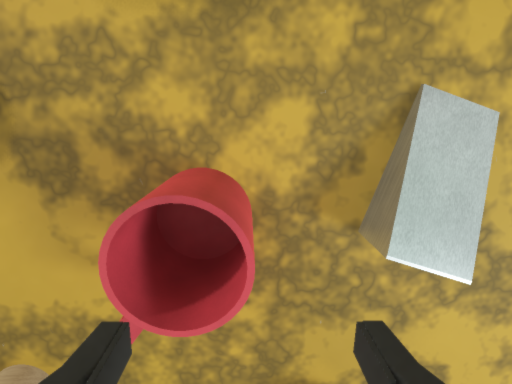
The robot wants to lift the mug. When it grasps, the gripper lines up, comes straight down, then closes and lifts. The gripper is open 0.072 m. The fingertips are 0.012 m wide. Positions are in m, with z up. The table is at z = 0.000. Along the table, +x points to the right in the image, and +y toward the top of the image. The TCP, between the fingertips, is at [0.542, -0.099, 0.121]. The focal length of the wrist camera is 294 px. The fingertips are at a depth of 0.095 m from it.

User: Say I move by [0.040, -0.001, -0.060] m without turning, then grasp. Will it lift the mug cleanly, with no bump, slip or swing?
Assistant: No.

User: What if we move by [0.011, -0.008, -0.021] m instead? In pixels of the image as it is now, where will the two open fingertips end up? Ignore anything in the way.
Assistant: [181, 316] and [360, 315]

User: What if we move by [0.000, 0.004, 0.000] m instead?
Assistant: [129, 325] and [355, 324]
